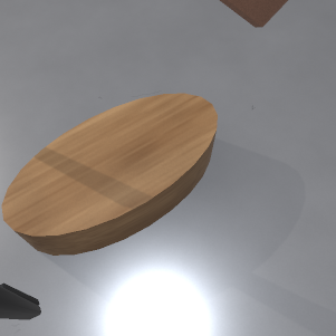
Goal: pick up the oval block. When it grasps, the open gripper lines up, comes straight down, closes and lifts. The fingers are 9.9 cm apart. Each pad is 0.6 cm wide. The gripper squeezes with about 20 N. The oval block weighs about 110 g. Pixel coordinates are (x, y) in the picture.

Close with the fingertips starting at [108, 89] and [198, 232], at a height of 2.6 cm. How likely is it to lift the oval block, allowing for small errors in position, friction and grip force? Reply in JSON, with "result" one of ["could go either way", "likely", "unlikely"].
{"result": "likely"}
